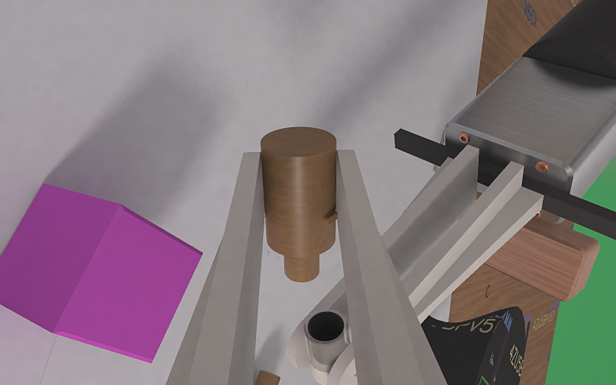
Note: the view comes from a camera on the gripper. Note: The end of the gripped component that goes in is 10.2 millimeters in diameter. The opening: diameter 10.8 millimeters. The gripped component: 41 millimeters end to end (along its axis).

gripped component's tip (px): (302, 272)
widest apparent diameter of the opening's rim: 34 px
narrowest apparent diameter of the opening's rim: 28 px
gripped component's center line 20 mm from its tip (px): (300, 212)
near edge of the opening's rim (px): (328, 340)
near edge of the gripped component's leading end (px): (303, 282)
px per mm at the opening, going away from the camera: 2.6
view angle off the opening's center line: 38°
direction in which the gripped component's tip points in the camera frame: [0.01, 0.88, 0.48]
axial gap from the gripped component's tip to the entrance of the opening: 22.8 mm
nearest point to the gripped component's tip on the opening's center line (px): (319, 276)
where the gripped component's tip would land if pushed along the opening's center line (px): (310, 321)
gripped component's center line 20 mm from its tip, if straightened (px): (293, 220)

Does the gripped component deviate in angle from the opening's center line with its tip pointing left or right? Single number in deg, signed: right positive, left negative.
-6

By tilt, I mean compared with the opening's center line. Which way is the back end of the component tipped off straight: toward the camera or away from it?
The back end is tipped away from the camera.

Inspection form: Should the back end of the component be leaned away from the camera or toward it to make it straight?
The back end should be leaned 10° toward the camera.

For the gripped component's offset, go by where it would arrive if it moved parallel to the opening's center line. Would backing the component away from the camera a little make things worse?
Yes

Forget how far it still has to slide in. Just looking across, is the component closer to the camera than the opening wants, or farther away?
farther away

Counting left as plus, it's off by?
4.7 mm

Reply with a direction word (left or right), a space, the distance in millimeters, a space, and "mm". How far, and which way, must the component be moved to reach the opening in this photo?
right 4.7 mm
